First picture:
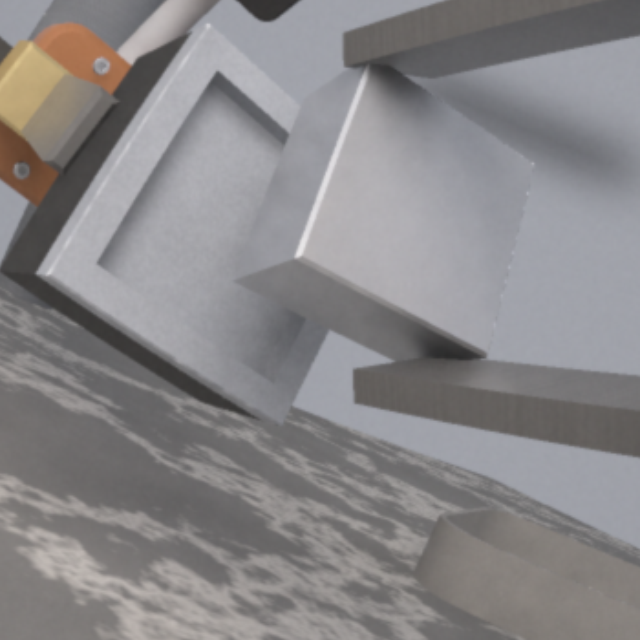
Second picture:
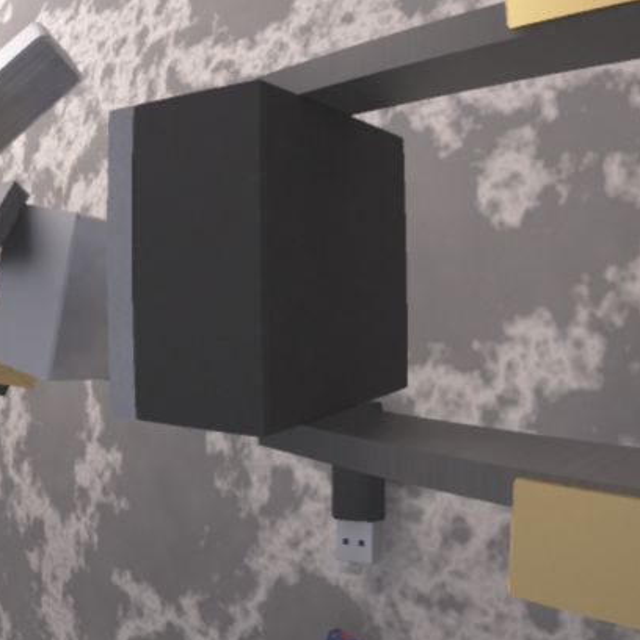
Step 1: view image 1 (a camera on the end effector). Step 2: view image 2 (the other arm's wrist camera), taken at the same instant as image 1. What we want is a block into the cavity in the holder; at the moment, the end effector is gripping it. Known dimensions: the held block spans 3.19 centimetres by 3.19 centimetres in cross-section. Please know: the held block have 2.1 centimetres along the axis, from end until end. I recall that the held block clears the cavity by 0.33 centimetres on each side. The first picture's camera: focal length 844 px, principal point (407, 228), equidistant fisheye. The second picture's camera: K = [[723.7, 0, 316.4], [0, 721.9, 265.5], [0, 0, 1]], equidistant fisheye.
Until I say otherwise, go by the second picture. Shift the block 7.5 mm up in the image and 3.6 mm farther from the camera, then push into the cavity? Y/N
No. Swing the block's rear end 11° down in the image and 5° farther from the camera, pivoting on its leading end. Roll it 6° clockwise, as seen from its rear end. Then make that move, and push it straight in.

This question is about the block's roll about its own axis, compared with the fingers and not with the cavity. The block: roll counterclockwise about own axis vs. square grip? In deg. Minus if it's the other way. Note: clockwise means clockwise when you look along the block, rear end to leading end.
-29
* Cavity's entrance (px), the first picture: (244, 229)
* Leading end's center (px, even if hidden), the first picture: (353, 233)
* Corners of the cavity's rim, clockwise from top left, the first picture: (217, 69), (366, 201), (273, 383), (96, 263)
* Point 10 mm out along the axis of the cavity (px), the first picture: (276, 227)
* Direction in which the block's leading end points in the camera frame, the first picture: [-0.57, 0.19, 0.80]
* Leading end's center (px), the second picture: (117, 303)
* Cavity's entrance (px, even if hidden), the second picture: (201, 264)
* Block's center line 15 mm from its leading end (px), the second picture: (65, 289)
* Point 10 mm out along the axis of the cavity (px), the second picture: (162, 265)
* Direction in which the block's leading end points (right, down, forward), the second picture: [0.89, 0.16, -0.42]
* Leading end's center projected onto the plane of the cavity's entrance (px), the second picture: (190, 304)
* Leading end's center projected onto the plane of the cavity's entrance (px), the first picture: (284, 235)
